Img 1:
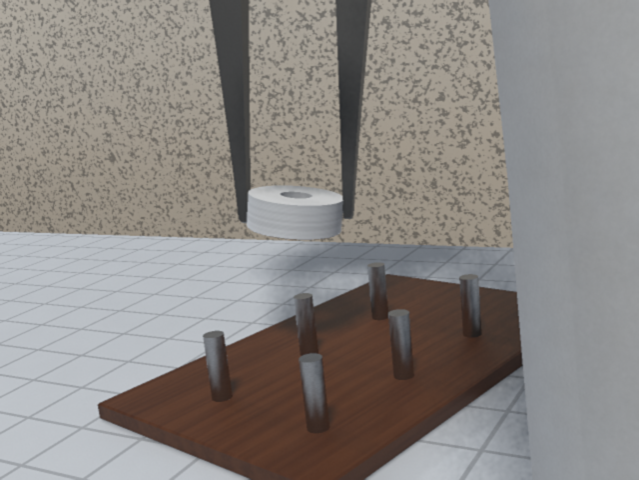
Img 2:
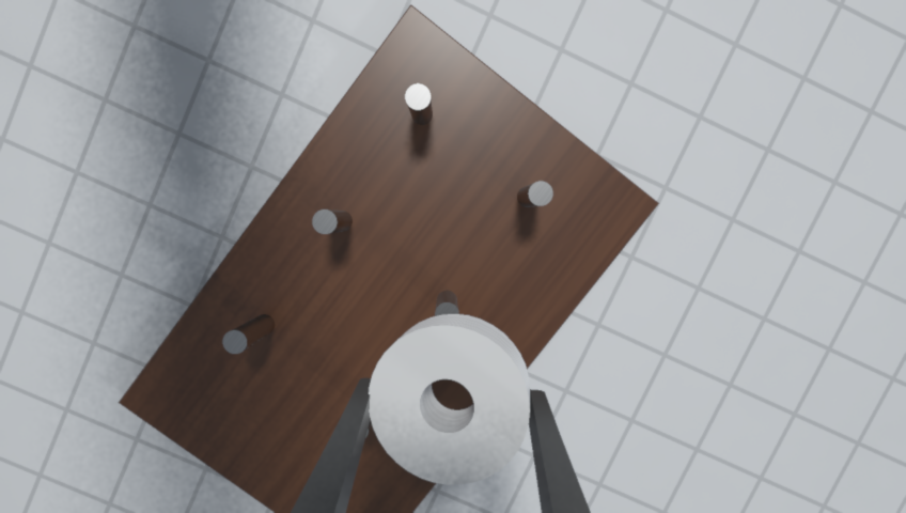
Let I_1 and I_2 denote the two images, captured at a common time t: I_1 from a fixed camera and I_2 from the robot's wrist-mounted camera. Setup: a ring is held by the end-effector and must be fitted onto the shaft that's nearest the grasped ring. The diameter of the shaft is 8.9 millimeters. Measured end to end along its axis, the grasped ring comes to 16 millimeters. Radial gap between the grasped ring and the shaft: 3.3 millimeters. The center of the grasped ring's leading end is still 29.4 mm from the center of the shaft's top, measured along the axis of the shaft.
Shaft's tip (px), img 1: (302, 296)
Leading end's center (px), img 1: (294, 227)
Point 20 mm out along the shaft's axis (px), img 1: (298, 255)
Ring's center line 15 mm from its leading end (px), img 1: (296, 197)
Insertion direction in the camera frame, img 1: [0.10, 0.97, 0.23]
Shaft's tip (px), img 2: (446, 314)
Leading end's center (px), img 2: (455, 386)
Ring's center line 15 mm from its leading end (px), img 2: (447, 404)
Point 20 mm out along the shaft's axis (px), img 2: (447, 326)
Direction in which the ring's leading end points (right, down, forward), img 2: [0.16, -0.08, 0.98]
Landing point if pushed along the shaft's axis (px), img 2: (454, 358)
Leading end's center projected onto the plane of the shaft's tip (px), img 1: (300, 286)
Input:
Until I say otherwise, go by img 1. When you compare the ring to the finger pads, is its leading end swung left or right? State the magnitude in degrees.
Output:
Left, 8 deg
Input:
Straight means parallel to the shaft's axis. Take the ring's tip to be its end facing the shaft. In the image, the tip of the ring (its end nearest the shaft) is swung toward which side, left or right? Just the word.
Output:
left
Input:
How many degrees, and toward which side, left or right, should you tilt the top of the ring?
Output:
10 degrees, left
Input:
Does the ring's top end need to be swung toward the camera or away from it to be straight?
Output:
The top end needs to be swung away from the camera.
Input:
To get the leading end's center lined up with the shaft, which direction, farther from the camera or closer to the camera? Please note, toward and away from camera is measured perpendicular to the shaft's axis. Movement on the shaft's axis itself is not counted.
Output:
Closer
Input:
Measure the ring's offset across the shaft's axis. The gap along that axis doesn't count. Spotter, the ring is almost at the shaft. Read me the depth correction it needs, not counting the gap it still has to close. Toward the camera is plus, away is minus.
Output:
+16.8 mm
